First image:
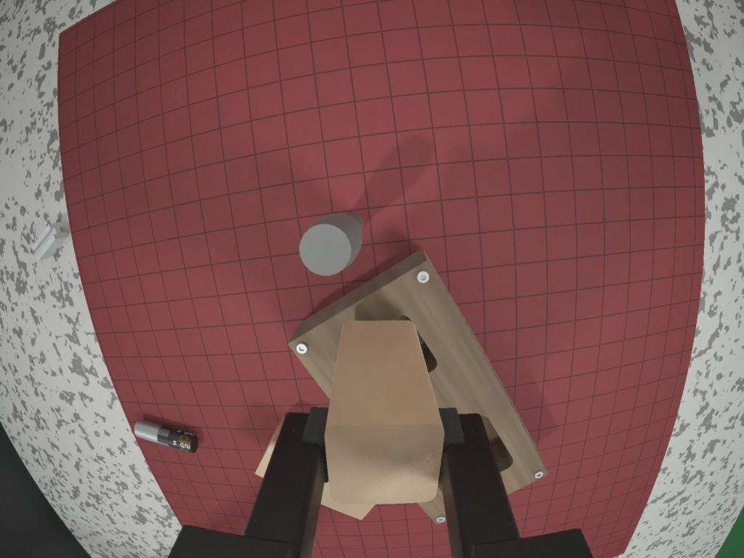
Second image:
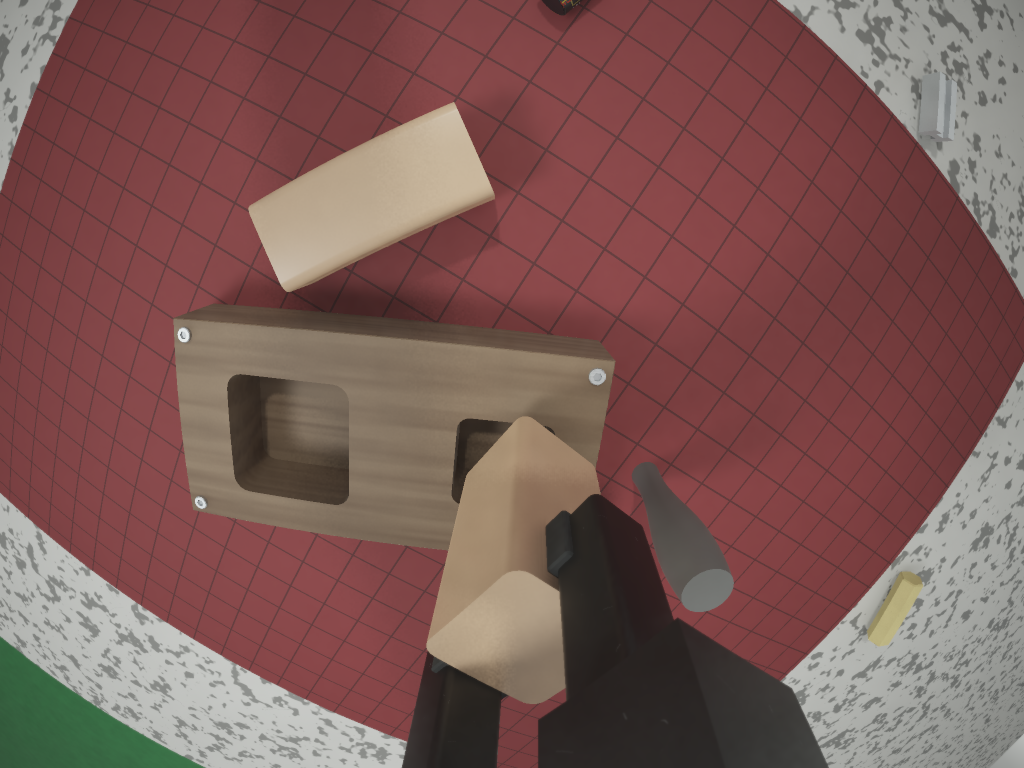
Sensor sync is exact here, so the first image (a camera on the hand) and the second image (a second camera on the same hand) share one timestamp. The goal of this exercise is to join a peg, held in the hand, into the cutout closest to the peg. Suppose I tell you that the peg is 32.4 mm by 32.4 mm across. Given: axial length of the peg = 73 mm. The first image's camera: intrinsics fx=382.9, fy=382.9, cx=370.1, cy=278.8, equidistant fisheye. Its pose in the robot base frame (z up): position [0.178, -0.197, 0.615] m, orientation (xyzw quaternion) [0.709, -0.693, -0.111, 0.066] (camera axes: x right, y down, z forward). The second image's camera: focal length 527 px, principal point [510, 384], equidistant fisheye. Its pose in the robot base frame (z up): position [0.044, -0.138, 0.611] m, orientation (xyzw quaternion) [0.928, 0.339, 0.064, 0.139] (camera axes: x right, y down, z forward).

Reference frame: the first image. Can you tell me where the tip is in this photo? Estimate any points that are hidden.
[378, 353]
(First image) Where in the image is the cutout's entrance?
[393, 356]
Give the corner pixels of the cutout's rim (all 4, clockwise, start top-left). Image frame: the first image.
[345, 346], [405, 312], [440, 366], [382, 396]
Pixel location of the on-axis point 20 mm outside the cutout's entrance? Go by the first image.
[393, 376]
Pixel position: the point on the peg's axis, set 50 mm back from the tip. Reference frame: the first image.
[382, 420]
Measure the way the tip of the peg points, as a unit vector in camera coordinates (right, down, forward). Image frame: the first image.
[0.00, -0.28, 0.96]
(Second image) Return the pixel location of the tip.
[530, 476]
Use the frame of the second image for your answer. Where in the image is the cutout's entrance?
[502, 466]
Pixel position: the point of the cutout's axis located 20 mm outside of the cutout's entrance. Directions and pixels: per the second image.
[503, 495]
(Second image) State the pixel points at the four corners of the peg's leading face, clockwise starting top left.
[523, 411], [600, 470], [536, 533], [460, 480]
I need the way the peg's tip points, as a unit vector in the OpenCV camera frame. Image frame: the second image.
[0.04, -0.33, 0.94]
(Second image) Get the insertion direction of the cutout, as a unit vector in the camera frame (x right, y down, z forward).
[-0.02, -0.30, 0.95]
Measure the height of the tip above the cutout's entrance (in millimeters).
9.7 mm
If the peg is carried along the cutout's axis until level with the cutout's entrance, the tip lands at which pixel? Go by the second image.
[528, 463]
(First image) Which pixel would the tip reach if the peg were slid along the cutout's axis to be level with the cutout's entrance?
[379, 344]
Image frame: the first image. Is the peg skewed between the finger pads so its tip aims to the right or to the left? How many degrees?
Left, 2°
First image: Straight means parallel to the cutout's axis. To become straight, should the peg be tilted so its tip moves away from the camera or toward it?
It should be tilted so its tip moves away from the camera.
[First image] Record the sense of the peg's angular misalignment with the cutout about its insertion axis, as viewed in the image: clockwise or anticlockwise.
clockwise
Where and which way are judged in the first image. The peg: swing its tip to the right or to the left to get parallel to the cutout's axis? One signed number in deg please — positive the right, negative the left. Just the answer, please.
4
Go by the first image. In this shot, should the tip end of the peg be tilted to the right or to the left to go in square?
It should be tilted to the right.
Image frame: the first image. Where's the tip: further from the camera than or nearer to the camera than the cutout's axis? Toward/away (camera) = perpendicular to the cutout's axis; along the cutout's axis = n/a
Nearer
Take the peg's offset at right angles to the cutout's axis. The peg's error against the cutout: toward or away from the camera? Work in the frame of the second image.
Toward
